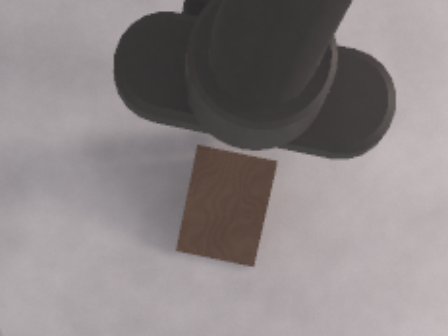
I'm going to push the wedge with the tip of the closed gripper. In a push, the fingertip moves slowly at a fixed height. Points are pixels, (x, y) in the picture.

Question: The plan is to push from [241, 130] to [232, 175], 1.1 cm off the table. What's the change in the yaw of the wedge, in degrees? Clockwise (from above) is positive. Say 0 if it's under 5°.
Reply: 0
